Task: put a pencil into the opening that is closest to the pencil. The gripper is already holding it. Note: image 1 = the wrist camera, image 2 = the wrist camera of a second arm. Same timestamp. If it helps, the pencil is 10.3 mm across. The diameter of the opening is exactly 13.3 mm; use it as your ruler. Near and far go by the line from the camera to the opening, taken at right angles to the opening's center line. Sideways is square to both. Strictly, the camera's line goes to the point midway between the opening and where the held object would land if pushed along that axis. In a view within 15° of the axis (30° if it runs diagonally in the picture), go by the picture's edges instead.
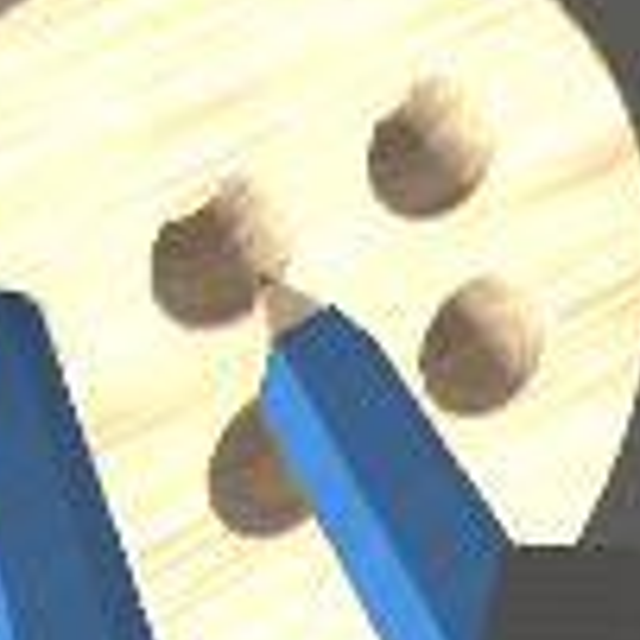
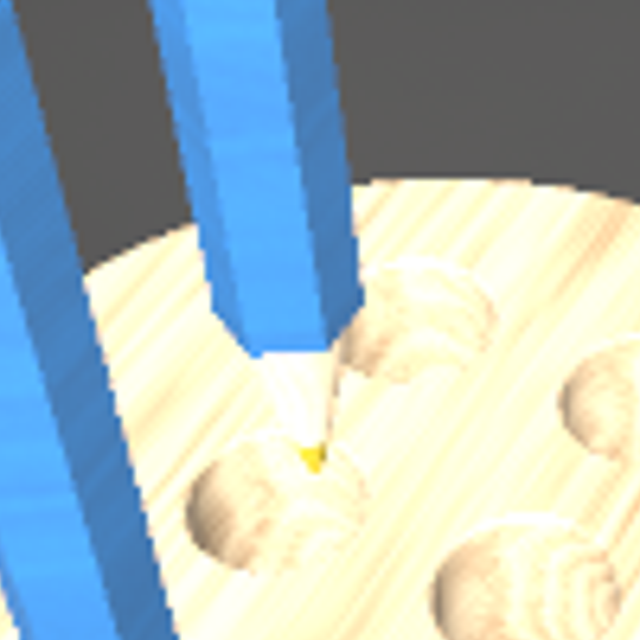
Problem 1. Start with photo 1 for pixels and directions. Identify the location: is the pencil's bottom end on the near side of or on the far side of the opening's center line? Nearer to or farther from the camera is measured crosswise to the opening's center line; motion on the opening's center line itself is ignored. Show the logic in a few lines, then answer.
Photo 1: leading end at (262,278), opening at (226,252)
Photo 2: leading end at (316,469), opening at (275,498)
Let g be the gap along the axis, d the offset away from photo 1's camera, and s the offset to the right in photo 1
s ≈ 1.4 mm
In photo 1 it looks 3.7 mm out along the axis: 0.48 g + 0.88 d - 0.01 s = 3.7
In photo 2 it looks 1.5 mm out along the axis: 0.67 g - 0.33 d + 0.66 s = 1.5
Solving: g = 2.3 mm, d = 3.0 mm
Final answer: Far side

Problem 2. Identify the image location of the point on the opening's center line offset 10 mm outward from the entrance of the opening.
(256,303)

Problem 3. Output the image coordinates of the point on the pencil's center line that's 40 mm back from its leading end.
(415,535)

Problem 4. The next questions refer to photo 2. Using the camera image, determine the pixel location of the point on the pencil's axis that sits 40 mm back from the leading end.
(242,26)

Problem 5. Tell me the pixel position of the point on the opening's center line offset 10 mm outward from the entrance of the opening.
(257,404)

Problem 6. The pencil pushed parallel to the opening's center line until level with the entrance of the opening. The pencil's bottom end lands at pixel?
(319,490)

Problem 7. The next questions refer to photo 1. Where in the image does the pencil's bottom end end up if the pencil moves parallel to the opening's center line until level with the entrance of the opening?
(255,267)
